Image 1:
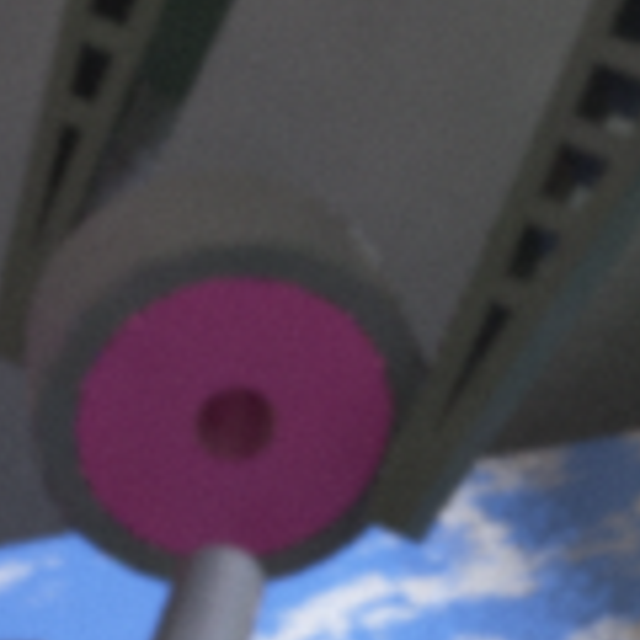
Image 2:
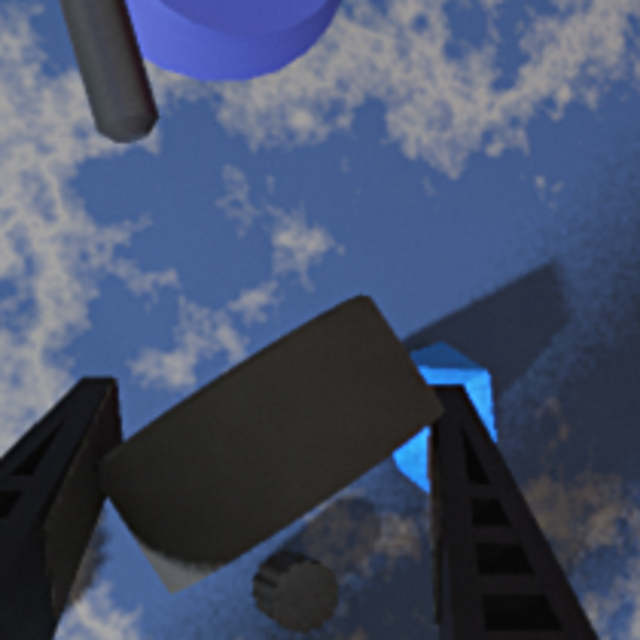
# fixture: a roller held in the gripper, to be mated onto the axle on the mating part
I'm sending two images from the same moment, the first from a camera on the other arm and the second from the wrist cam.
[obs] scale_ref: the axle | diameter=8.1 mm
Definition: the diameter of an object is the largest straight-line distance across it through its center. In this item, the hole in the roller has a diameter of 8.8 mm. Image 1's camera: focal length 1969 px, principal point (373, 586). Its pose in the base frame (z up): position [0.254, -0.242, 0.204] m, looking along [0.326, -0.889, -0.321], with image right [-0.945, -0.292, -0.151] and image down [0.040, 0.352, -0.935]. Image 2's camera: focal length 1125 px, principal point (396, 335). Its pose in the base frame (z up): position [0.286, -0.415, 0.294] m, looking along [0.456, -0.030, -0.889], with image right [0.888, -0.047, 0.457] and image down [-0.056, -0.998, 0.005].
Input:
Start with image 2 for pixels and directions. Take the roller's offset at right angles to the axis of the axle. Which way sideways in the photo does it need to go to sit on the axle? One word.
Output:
left

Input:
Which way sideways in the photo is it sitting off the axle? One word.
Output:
right

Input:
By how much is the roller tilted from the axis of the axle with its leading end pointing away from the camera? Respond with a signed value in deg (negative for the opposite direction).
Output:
4.5

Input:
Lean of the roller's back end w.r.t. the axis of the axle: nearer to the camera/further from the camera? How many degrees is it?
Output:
nearer, 4.5 degrees

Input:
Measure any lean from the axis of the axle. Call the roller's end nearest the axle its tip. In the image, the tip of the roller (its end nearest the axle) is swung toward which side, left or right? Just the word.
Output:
left
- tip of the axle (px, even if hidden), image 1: (222, 578)
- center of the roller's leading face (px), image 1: (236, 425)
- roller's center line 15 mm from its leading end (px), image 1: (216, 360)
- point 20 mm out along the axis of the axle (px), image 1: (252, 487)
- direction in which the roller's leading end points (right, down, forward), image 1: [0.20, 0.54, -0.82]
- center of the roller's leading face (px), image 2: (232, 380)
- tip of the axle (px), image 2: (132, 138)
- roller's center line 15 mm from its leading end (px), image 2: (296, 478)
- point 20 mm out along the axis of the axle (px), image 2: (176, 289)
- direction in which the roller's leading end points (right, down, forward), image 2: [-0.55, -0.84, 0.02]
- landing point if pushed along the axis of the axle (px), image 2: (160, 130)
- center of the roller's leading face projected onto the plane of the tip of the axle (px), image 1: (183, 566)

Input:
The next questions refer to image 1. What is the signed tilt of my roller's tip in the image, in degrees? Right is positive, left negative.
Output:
17.3°

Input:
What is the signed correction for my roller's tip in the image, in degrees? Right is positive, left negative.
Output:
-17.3°
